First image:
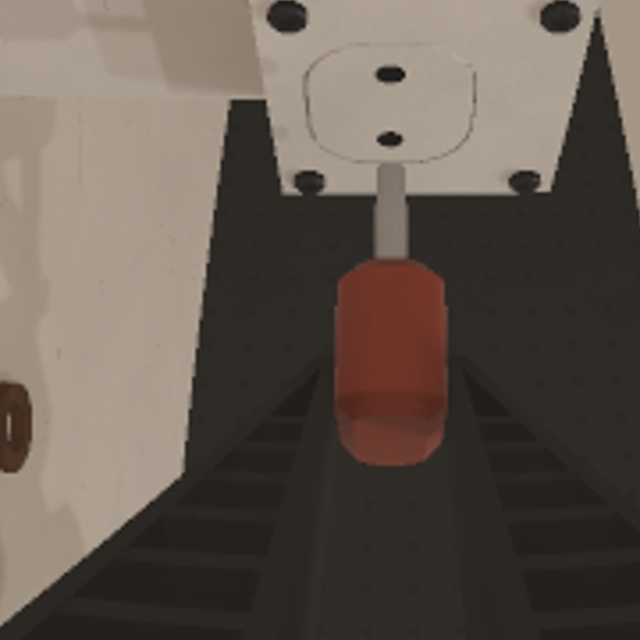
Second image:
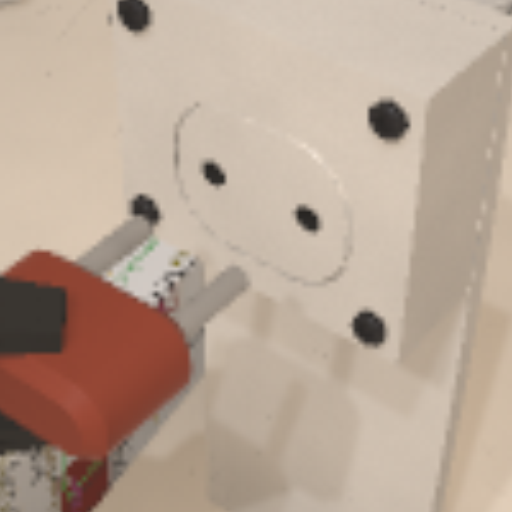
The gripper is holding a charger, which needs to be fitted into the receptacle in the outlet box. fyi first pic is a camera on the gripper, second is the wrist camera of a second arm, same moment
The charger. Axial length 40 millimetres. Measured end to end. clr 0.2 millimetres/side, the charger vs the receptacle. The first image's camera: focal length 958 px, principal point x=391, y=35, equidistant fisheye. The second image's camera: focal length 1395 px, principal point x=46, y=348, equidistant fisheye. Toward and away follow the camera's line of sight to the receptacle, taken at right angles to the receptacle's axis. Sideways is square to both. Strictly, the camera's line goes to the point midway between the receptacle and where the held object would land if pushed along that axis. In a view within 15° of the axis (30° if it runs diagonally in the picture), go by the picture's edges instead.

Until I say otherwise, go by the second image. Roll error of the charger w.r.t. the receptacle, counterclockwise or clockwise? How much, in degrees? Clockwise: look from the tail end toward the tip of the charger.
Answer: 0.0°

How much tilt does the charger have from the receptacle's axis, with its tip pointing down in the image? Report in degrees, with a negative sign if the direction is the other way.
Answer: 0.0
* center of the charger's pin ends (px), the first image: x=391, y=198
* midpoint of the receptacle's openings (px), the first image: x=390, y=108
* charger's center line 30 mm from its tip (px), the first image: x=391, y=378
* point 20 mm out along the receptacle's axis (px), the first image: x=390, y=213
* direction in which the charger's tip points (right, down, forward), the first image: [0.00, -0.77, 0.64]
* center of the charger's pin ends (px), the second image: x=191, y=249
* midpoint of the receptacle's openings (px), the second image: x=259, y=195
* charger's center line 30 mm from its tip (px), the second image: x=56, y=357
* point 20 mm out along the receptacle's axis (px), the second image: x=180, y=259
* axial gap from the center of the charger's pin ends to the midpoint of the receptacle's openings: 17 mm
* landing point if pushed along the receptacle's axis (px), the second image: x=259, y=194
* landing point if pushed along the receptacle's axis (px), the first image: x=391, y=108

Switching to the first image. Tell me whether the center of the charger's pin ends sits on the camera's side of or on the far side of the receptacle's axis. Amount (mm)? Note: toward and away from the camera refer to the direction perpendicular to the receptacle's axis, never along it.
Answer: 0 mm
